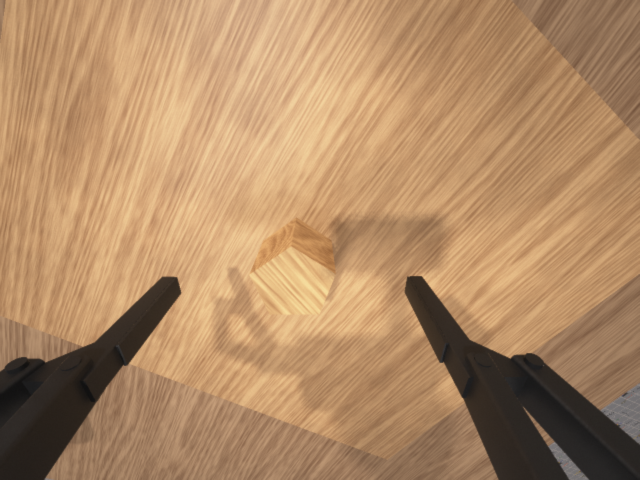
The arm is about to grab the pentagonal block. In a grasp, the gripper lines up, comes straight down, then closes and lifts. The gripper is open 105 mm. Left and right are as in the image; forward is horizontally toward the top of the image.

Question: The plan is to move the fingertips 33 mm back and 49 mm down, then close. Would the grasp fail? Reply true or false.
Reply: false

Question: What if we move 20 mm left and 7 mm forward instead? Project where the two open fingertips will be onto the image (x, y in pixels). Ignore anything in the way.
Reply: (131, 272) and (364, 272)

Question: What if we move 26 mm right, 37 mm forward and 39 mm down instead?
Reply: (245, 185) and (439, 185)
